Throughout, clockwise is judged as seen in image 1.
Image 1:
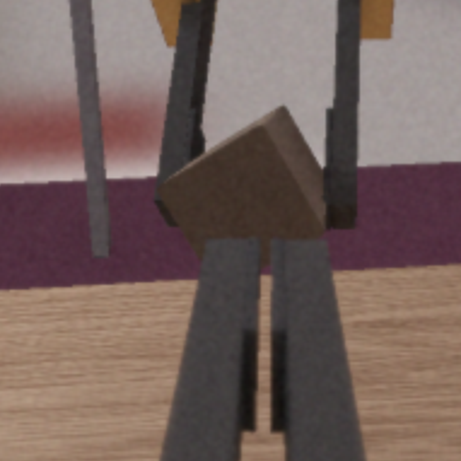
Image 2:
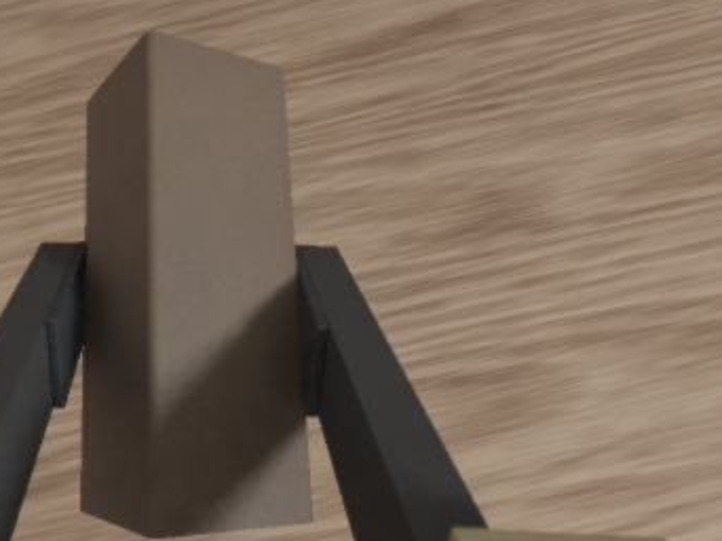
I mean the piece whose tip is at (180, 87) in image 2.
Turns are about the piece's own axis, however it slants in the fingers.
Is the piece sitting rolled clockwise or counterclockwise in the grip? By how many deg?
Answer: counterclockwise, 30°

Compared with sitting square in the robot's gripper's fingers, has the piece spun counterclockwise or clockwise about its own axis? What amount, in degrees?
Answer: counterclockwise, 30°
